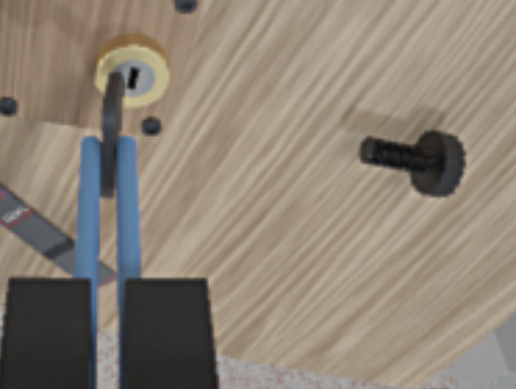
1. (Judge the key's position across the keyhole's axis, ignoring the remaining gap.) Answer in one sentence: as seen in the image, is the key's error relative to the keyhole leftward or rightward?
Its error is leftward.

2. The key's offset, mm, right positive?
-3.3 mm

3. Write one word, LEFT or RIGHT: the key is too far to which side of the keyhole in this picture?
LEFT

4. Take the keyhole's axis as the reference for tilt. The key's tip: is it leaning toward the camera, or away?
away

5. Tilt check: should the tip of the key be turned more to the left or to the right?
left

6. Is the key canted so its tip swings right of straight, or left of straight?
Right

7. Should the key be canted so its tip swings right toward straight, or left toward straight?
Left
